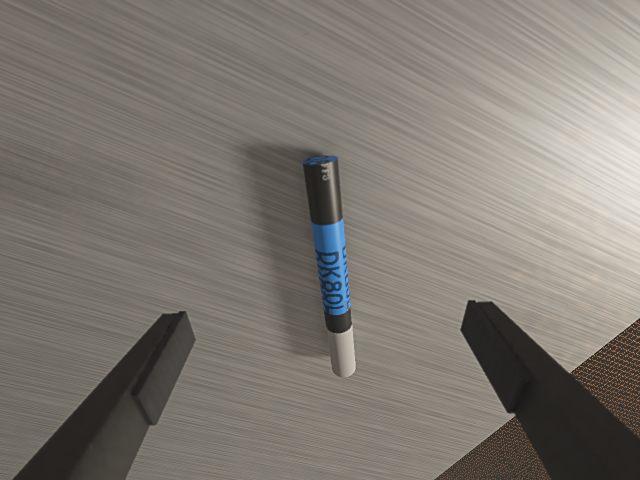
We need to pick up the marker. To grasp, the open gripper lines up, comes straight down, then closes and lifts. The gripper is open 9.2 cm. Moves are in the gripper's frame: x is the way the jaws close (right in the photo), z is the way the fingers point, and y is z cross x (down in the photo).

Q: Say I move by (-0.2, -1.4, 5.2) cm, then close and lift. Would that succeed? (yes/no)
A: no

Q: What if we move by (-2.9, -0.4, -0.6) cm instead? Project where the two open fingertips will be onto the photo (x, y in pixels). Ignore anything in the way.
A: (90, 332) and (381, 321)
